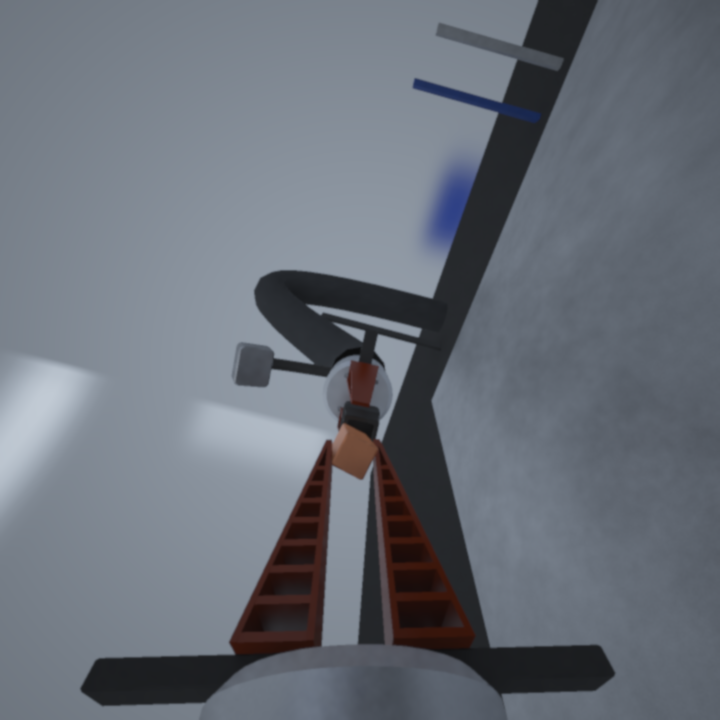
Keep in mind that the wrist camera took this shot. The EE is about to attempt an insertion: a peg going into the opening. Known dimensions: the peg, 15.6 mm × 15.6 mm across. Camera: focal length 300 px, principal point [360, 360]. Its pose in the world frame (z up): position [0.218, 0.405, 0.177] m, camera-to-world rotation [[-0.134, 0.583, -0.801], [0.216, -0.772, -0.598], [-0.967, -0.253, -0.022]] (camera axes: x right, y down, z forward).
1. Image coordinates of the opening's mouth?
[358, 434]
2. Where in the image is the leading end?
[348, 441]
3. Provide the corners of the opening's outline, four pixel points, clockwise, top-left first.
[348, 419], [374, 424], [368, 449], [342, 444]
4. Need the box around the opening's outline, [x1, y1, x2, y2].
[342, 419, 374, 449]
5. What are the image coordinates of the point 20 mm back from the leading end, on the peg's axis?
[351, 446]
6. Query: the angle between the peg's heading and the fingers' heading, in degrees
37.2°
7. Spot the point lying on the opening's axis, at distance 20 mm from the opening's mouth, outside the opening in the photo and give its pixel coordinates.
[358, 447]
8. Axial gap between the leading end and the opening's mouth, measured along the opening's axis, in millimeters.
20.1 mm
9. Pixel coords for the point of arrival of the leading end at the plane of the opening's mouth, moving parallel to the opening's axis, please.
[350, 428]
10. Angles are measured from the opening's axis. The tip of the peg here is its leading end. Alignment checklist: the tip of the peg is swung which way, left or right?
left
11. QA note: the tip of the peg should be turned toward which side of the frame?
Right
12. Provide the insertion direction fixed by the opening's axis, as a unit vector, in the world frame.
[-0.87, -0.49, 0.01]
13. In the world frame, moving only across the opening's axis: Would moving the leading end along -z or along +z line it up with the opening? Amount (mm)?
-z, 6.4 mm
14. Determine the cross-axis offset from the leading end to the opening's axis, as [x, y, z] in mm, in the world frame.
[1.2, -2.2, -6.4]
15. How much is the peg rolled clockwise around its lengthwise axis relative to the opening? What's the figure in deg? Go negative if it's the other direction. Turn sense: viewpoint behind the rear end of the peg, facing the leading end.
+16.2
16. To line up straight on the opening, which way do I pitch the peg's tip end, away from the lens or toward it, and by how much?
Toward the lens, 14.6°
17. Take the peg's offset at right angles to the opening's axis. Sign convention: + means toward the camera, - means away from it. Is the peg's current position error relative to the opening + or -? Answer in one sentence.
The error is +.
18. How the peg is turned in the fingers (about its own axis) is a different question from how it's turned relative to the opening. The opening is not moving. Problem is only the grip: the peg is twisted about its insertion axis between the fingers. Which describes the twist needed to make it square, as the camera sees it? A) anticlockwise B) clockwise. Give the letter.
A
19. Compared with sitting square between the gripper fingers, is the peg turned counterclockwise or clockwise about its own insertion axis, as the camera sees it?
Clockwise
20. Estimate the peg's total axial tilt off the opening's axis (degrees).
15.4°
